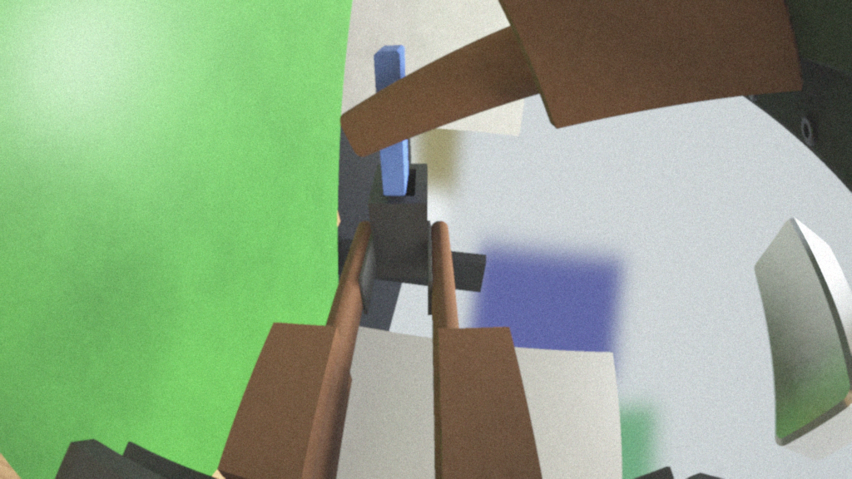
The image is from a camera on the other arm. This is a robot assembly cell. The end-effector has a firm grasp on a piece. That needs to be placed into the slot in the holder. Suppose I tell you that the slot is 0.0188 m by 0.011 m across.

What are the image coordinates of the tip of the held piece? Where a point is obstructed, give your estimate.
(396, 185)
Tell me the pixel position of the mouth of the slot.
(400, 181)
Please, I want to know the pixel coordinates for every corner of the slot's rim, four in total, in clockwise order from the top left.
(387, 169), (416, 168), (414, 196), (381, 196)
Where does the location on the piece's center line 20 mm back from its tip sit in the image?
(393, 131)
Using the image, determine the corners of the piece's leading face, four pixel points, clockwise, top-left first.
(391, 175), (405, 175), (402, 195), (386, 195)
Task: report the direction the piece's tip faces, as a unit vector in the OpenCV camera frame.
[0.00, 0.75, 0.66]
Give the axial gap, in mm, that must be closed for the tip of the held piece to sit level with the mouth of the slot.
0.7 mm
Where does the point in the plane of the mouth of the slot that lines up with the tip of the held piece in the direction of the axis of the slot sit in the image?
(396, 187)
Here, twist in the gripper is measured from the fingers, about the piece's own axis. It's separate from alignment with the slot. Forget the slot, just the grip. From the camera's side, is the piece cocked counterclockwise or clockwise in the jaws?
counterclockwise
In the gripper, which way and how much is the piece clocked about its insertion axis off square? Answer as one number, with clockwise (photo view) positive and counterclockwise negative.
-31°
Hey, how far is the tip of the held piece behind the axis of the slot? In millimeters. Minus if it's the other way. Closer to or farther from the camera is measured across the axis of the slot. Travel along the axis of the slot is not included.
-3.5
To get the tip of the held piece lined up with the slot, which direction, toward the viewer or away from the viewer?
away
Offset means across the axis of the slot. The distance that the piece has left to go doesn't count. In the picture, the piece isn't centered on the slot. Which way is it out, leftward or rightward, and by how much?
Leftward, 1.2 mm
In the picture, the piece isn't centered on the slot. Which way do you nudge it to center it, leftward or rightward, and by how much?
Rightward, 1.2 mm
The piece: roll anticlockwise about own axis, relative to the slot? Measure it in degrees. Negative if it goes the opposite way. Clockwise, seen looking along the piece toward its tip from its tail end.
-2
